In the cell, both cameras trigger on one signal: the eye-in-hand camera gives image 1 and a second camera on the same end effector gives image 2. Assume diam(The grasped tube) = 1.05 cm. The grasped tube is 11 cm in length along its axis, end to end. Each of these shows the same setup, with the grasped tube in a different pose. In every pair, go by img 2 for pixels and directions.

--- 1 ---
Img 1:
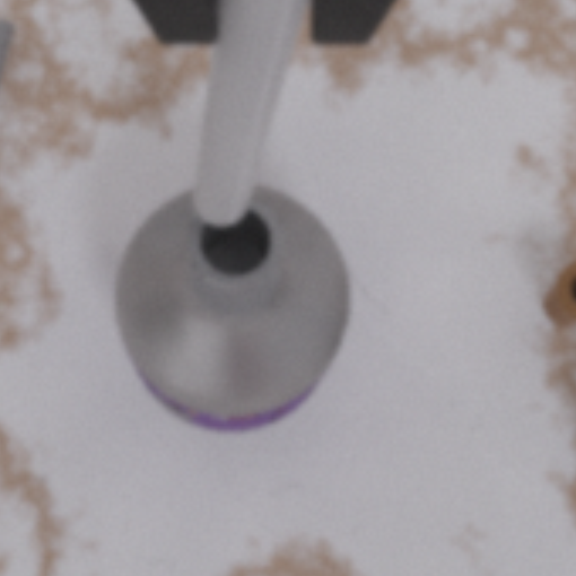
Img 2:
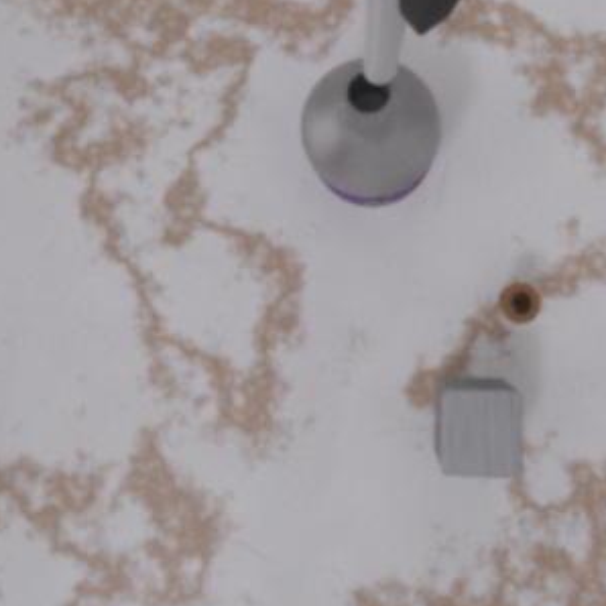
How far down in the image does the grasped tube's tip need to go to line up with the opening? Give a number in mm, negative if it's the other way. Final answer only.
+6.5

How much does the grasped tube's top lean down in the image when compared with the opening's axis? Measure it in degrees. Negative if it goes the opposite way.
+2

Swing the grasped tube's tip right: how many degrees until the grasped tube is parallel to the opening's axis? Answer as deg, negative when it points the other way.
+2
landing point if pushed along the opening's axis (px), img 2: [379, 73]

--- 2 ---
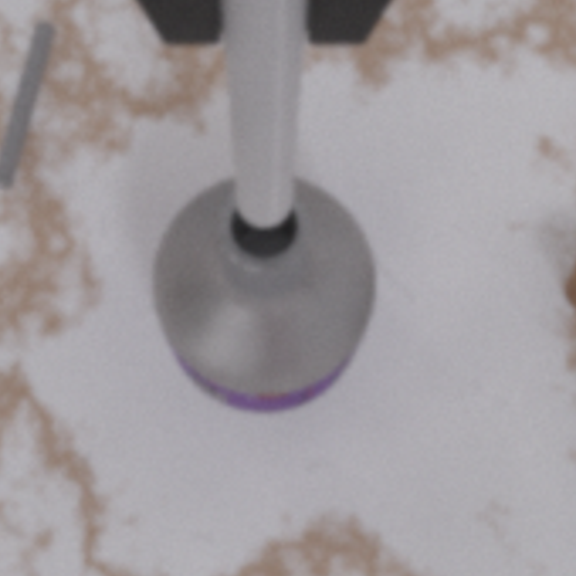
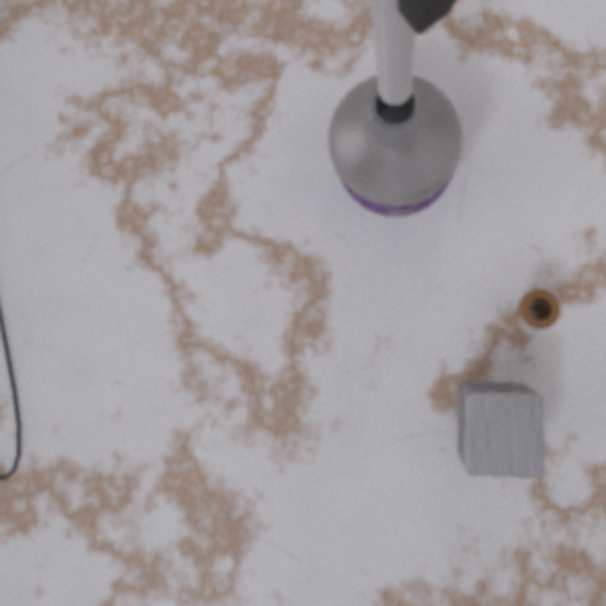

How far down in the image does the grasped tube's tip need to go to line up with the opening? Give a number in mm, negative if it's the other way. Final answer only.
0.0

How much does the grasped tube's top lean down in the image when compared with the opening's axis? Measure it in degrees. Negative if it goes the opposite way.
0

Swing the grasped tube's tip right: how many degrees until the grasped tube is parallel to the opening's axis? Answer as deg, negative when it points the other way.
0
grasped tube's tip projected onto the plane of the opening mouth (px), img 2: [395, 104]

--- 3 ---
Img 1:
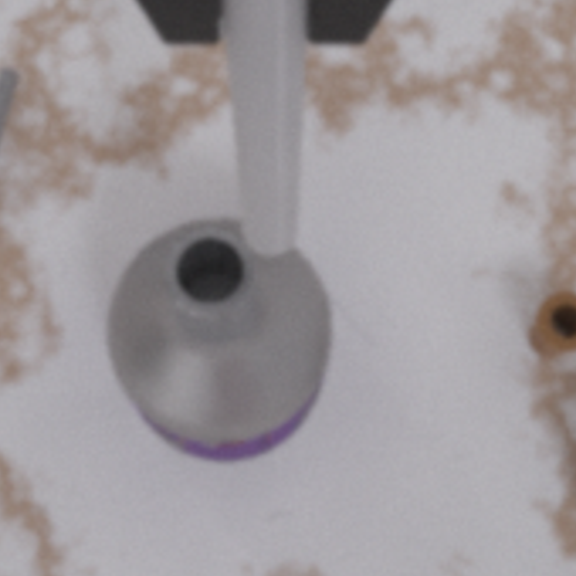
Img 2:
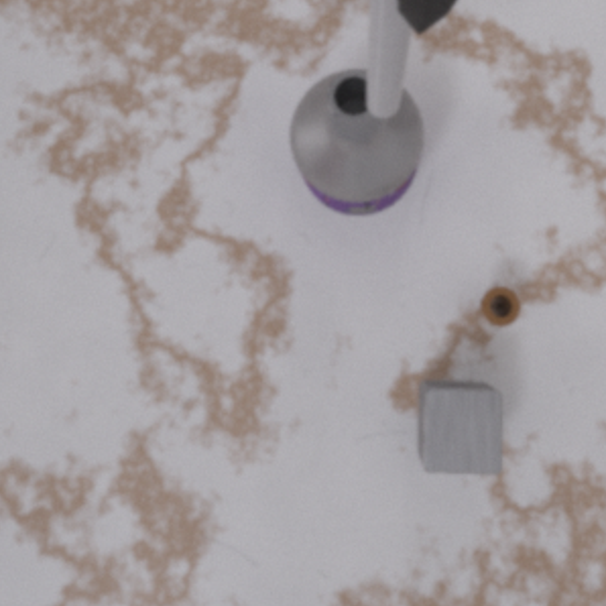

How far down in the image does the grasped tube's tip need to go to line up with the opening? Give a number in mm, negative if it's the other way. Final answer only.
-7.9

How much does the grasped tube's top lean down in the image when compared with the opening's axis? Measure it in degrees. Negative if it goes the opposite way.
-1

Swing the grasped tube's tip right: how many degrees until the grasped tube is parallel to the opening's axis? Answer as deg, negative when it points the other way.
+1
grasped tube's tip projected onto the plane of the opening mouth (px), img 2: [382, 118]

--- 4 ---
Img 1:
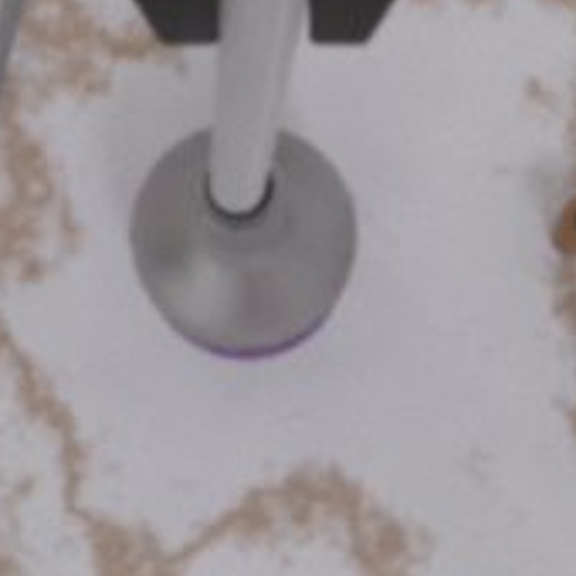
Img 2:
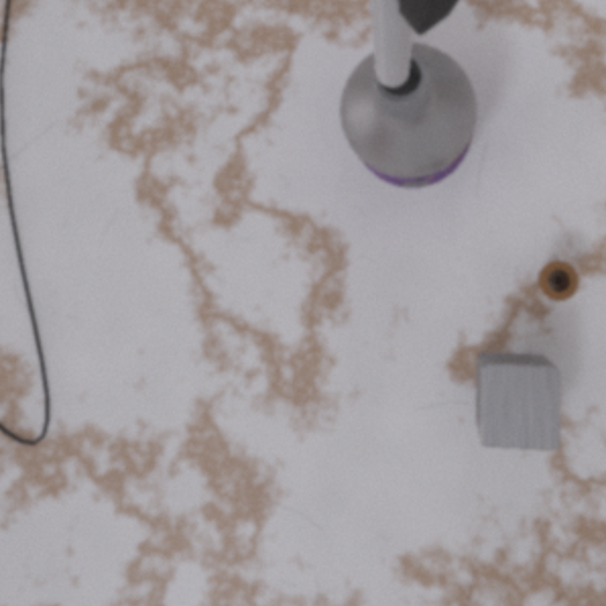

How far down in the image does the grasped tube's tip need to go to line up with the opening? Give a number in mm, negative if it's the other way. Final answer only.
-1.4

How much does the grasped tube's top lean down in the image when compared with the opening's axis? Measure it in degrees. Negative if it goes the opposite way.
+1

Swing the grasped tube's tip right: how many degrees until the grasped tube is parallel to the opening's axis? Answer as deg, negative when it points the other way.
+4
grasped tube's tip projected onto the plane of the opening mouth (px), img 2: [394, 79]

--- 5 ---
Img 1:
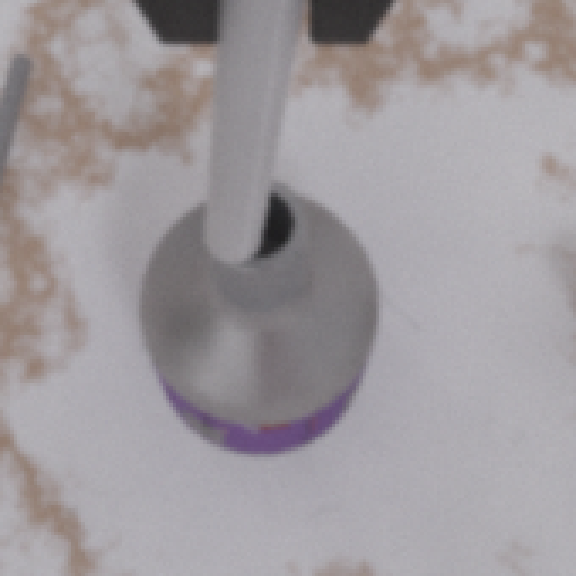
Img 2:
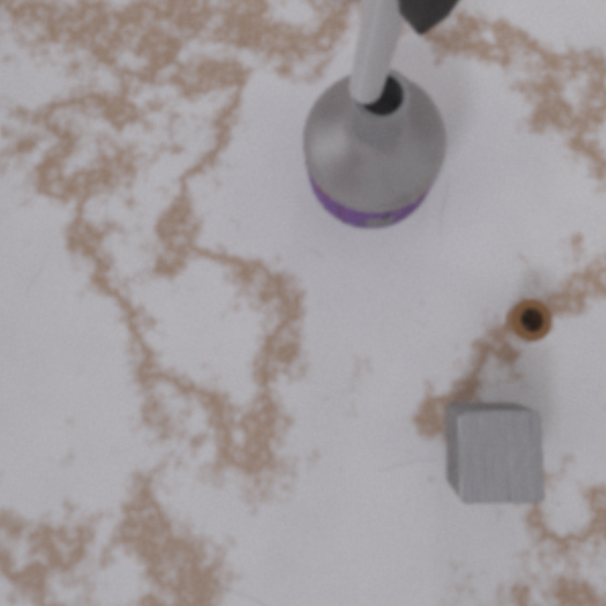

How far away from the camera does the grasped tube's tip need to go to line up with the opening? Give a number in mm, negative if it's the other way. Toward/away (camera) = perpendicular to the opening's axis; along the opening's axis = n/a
-1.4

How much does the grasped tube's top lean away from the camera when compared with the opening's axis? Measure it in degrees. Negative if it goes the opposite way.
-3

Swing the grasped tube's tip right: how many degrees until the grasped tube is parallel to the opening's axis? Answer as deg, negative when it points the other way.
+2
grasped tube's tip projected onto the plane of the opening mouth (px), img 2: [365, 88]
